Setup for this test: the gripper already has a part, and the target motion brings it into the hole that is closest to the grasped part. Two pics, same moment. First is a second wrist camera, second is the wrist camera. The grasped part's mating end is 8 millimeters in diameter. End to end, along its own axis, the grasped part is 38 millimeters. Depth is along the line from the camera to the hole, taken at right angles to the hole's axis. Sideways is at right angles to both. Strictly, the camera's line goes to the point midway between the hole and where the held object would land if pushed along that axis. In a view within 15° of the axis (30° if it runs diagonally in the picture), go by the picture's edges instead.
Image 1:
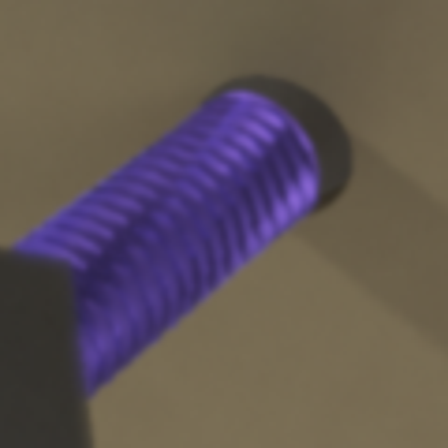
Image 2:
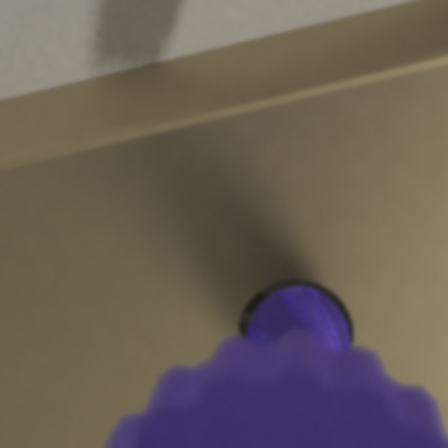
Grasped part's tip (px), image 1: [260, 156]
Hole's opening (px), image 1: [272, 148]
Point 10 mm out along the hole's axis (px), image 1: [210, 257]
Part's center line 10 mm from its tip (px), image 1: [146, 246]
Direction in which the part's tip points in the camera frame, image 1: [0.57, -0.52, 0.64]
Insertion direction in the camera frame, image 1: [0.32, -0.62, 0.72]
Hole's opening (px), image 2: [295, 334]
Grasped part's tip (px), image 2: [297, 339]
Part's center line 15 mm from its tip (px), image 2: [293, 412]
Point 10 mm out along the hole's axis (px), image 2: [297, 421]
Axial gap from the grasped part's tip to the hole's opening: 1.2 mm
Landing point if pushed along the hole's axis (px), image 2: [297, 330]
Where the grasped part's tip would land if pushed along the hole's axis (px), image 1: [267, 144]

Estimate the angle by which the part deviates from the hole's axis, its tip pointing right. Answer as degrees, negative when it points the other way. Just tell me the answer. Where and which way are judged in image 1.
+15.5

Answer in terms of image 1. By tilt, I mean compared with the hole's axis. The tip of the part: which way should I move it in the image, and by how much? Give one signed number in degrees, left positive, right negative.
15.5°

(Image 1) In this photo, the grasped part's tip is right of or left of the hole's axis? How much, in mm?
Left, 0.3 mm

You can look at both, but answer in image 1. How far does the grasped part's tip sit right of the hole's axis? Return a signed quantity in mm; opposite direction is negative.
-0.3
